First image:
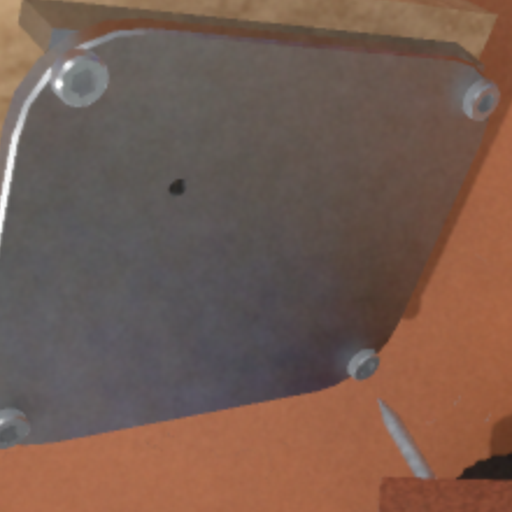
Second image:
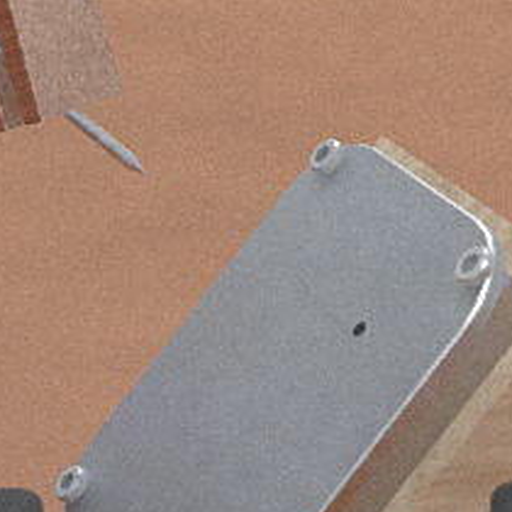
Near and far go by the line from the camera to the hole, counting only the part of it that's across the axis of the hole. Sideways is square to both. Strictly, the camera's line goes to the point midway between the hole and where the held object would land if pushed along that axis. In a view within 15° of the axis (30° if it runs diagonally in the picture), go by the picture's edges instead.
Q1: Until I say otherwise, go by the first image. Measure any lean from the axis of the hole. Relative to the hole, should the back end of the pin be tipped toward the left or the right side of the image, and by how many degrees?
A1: Toward the right side, 11 degrees
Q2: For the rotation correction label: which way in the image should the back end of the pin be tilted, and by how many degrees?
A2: Right, 11°
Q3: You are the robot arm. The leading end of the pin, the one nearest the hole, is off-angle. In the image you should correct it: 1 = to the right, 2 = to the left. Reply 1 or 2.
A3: 2
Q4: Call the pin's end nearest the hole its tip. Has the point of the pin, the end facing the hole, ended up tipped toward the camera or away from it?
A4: Toward the camera
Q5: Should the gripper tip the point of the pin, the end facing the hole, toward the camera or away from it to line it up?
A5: Away from it
